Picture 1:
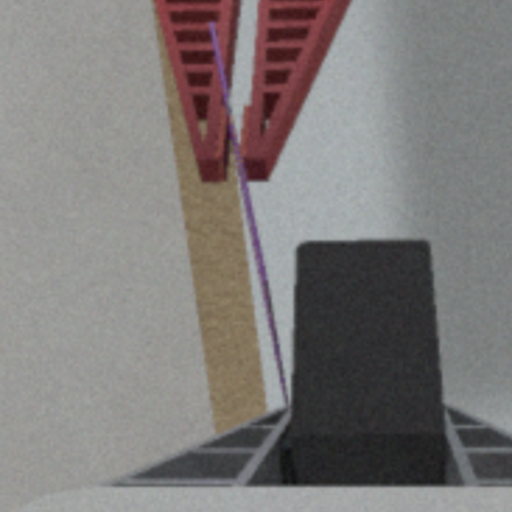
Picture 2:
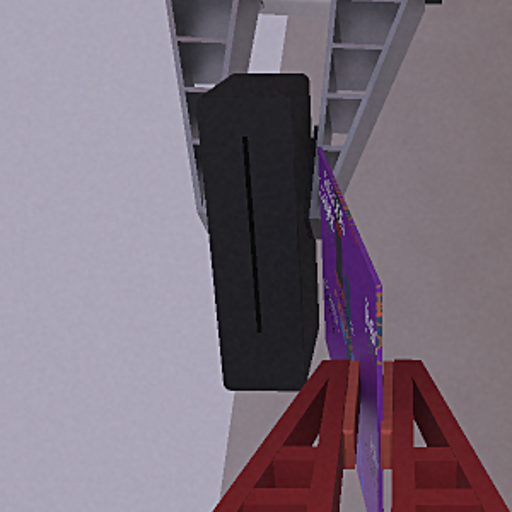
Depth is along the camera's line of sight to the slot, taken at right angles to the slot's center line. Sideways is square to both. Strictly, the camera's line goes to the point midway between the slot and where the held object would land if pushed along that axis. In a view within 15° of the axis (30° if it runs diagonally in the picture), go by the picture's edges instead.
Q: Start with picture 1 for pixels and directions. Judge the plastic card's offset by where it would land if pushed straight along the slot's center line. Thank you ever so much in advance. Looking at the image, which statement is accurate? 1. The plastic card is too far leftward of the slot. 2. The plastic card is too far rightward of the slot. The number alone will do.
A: 1
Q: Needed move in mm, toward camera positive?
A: 2.9 mm
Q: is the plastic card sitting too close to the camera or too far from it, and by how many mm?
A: too far from the camera, 2.9 mm
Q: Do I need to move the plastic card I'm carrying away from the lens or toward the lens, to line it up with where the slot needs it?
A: I need to move it toward the lens.
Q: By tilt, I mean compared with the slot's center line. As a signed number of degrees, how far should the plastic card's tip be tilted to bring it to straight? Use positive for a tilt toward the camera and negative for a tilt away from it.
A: -2°
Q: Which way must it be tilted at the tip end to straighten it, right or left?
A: left
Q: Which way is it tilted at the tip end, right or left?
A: right
